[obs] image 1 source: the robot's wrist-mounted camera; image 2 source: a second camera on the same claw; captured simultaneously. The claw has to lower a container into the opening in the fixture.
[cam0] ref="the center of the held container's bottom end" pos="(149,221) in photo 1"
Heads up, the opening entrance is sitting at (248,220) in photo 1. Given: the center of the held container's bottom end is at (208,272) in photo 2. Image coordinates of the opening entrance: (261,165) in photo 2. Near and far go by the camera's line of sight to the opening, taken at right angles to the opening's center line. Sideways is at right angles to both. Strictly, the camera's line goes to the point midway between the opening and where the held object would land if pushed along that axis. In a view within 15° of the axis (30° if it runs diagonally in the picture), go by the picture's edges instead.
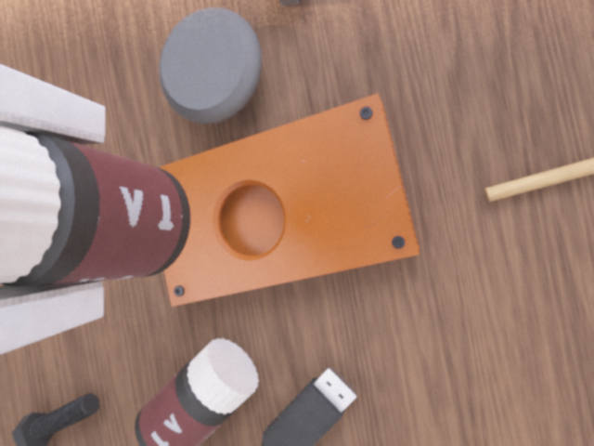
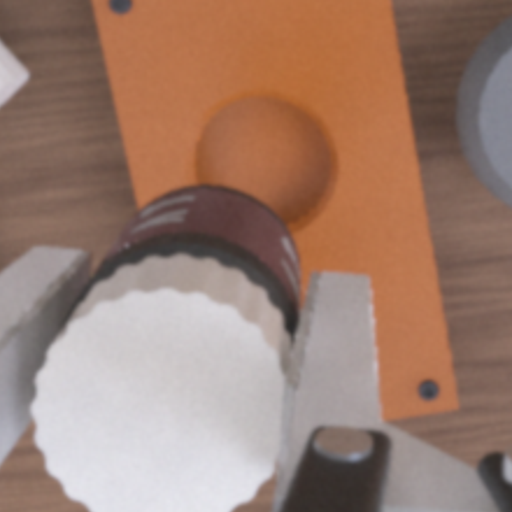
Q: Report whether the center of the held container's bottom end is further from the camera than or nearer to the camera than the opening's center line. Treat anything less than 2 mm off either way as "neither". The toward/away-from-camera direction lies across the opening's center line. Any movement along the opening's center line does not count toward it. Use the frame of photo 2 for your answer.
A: neither
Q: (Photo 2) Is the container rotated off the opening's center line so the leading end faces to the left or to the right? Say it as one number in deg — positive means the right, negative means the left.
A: -3
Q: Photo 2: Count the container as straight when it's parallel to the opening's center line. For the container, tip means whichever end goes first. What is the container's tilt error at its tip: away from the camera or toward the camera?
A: The tip is off by 4° away from the camera.
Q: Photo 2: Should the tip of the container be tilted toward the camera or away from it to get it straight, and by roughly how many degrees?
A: Toward the camera, 4°
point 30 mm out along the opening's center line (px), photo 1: (207,220)
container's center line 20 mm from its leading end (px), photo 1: (81,214)
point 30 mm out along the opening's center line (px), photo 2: (239,206)
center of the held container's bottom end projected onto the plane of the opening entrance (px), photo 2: (261,172)
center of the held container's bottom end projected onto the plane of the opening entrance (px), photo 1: (251,220)
